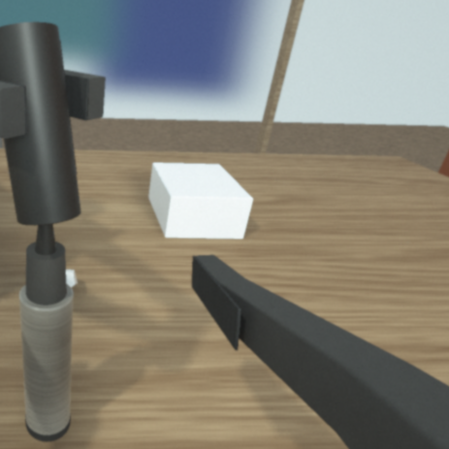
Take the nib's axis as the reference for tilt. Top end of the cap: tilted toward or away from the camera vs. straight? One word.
away

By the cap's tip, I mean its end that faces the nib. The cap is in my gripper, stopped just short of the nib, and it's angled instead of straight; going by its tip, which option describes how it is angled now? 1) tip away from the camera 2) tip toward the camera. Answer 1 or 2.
2

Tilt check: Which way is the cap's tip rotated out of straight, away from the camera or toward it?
The tip is rotated 14° toward the camera.

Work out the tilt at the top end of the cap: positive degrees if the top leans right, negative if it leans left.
-8°

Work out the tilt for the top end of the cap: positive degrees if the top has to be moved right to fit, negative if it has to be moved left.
+8°

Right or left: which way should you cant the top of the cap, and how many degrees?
Right, 8 degrees

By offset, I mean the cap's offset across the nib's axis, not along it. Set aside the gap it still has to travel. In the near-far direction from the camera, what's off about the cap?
It's too near the camera.

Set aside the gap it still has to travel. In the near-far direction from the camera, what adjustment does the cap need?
Move it farther from the camera.

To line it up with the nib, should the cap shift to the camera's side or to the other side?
the other side

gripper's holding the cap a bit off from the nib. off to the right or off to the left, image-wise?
to the right
